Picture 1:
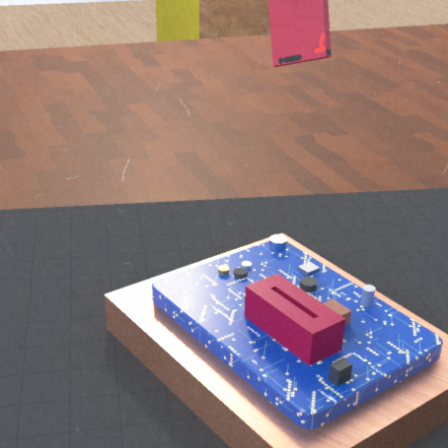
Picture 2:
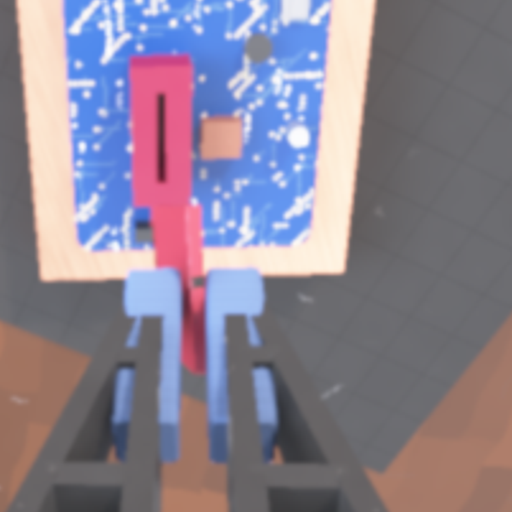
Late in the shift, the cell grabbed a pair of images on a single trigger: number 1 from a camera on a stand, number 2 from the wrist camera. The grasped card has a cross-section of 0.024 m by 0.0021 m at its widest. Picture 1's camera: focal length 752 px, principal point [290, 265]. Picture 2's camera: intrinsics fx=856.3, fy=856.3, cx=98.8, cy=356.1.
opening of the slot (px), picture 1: [294, 301]
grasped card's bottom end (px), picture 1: [301, 62]
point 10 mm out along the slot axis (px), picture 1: [295, 278]
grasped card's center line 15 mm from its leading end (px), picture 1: [297, 11]
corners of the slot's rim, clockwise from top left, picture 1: [270, 288], [275, 286], [319, 316], [313, 318]
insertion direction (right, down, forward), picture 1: [-0.06, 0.86, 0.51]
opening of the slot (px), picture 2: [161, 139]
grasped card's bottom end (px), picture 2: [160, 274]
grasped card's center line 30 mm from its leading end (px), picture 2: [195, 290]
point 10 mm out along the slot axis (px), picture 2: [162, 150]
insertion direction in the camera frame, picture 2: [0.03, -0.52, 0.86]
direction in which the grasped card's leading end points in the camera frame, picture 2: [-0.09, -0.17, 0.98]
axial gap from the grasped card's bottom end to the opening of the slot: 87.6 mm
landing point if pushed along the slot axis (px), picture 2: [150, 131]
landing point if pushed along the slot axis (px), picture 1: [284, 301]

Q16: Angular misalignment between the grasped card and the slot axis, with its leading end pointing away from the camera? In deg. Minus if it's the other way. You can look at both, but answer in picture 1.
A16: -21

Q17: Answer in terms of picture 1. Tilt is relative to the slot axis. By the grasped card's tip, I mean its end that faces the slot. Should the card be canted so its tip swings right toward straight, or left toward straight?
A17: Left

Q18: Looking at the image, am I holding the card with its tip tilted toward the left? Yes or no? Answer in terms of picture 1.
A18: No

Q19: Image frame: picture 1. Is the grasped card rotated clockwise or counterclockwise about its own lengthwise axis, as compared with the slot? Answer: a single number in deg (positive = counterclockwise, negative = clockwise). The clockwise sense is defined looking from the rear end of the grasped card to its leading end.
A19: 1

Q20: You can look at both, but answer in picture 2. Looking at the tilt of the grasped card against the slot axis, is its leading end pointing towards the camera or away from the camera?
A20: away

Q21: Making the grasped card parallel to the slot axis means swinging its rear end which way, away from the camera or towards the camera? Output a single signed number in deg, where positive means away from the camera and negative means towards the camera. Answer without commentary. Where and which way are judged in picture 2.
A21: 20
